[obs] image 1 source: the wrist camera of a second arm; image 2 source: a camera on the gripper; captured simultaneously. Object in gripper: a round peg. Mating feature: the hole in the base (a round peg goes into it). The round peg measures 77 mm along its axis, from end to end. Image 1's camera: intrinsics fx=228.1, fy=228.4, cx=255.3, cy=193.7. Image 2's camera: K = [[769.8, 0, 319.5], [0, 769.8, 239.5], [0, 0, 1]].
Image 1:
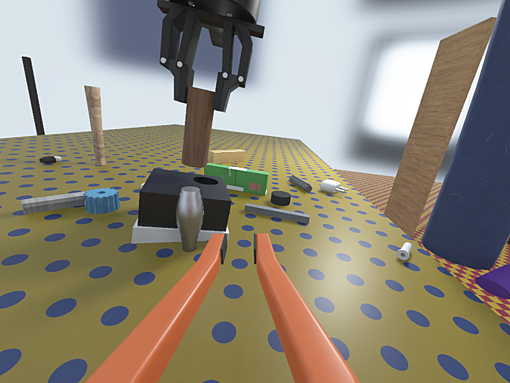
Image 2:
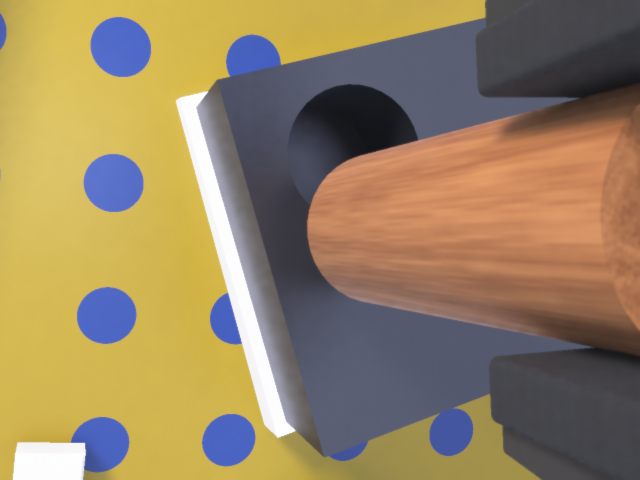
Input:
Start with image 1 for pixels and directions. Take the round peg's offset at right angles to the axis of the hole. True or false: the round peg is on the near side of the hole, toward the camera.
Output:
False

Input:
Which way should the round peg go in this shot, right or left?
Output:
It should go right.

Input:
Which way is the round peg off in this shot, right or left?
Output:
It's off to the left.

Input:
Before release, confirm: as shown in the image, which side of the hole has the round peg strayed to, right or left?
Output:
Left

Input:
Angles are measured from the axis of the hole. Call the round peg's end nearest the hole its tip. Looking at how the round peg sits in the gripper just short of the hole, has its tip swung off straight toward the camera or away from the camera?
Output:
Its tip has swung 3.2° away from the camera.

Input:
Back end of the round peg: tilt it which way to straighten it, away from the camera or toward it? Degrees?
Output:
Away from the camera, 3.2°

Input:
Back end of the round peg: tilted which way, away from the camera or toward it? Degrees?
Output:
Toward the camera, 3.2°
